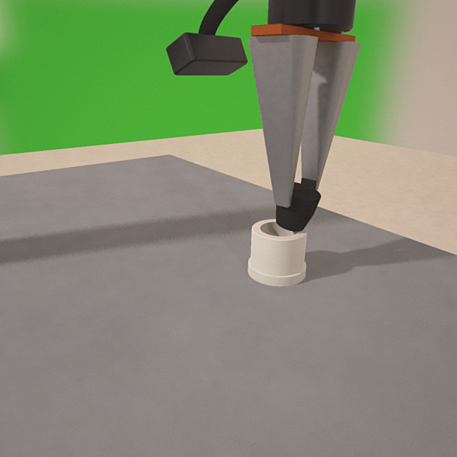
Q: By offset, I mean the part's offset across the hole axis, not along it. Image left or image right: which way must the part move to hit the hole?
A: Image left

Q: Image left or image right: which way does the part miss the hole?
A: Image right

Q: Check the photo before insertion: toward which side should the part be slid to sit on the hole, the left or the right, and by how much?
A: The left, 8.3 mm

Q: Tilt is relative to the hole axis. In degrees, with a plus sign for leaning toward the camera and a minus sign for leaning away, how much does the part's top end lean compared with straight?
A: +5°

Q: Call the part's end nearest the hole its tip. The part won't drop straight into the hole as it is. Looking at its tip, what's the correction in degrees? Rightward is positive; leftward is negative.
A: +12°

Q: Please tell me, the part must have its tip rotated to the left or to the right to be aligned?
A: To the right.
